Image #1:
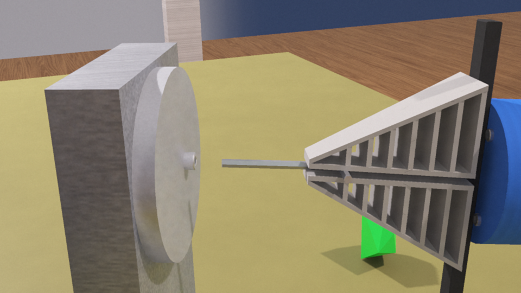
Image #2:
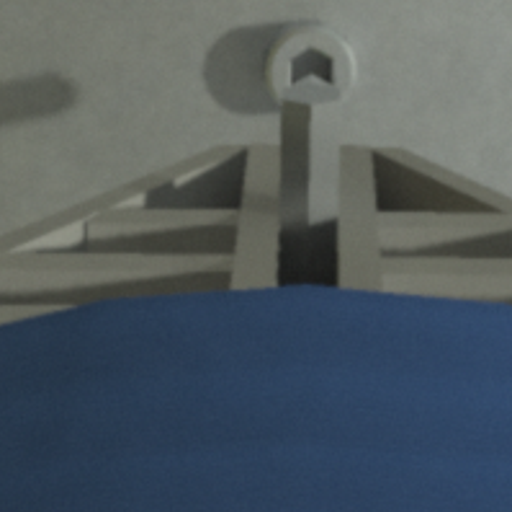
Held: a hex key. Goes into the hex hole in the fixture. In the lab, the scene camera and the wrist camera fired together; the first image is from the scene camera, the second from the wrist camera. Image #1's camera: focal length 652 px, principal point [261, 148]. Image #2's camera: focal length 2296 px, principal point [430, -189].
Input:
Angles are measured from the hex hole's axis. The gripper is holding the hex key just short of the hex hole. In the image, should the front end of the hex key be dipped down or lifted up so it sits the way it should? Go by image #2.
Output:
down
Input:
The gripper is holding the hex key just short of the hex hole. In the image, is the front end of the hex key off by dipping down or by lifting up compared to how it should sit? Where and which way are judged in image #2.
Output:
up
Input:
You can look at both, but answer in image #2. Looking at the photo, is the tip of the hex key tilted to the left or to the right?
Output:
To the right.
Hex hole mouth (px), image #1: [195, 161]
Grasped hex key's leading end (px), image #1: [221, 163]
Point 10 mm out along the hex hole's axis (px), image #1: [221, 161]
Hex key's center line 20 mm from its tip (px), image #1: [273, 164]
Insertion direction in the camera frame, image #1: [-0.99, -0.01, 0.11]
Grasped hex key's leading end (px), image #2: [311, 95]
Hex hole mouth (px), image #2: [311, 72]
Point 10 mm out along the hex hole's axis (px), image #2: [321, 94]
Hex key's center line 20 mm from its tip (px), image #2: [308, 203]
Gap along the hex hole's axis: 10 mm
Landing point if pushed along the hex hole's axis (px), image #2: [301, 72]
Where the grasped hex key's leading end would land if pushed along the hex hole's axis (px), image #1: [195, 162]
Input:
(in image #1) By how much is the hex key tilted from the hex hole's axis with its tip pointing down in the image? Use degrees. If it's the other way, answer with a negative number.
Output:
-1.1
